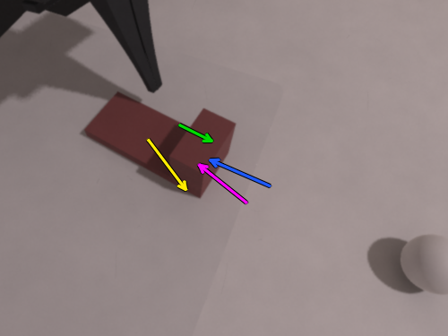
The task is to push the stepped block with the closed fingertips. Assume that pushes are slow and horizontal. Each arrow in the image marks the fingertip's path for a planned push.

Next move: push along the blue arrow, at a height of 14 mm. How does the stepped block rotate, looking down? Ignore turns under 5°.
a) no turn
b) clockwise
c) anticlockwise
a
